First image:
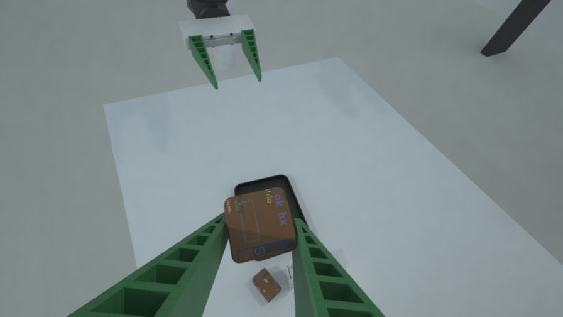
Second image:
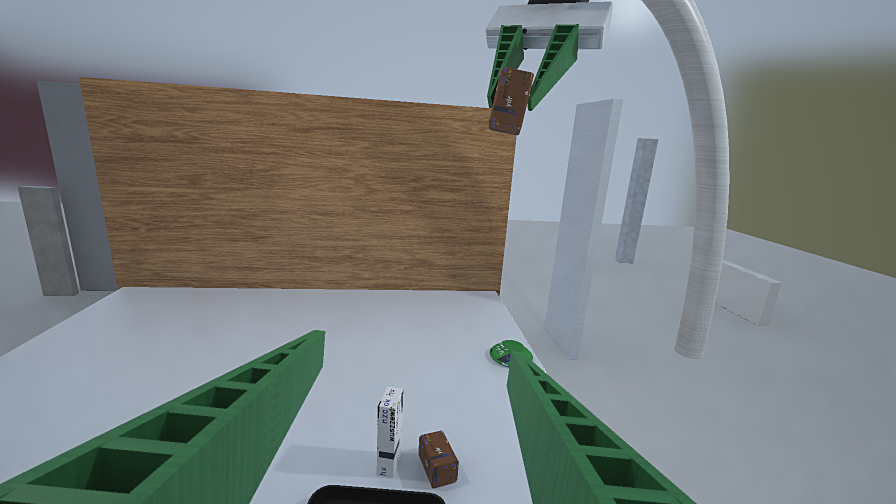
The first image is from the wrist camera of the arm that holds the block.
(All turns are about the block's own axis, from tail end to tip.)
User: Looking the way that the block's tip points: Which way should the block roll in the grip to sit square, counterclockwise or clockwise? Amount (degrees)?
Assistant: clockwise, 19 degrees
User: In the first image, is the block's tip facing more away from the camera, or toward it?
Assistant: away
